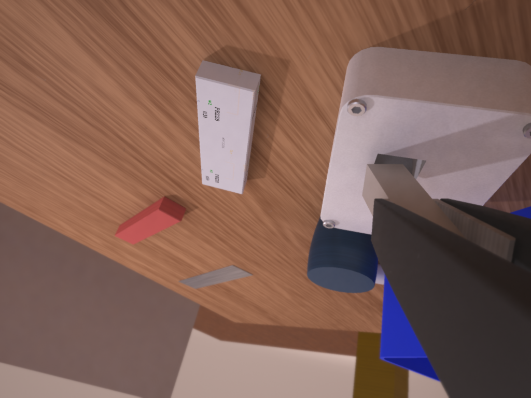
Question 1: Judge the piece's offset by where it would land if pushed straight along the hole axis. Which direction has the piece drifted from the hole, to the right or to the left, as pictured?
It has drifted to the left.

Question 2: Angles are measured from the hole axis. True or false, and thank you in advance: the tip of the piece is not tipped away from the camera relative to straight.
False

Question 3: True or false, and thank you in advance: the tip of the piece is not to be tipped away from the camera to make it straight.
True

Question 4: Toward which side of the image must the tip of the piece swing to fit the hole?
Right
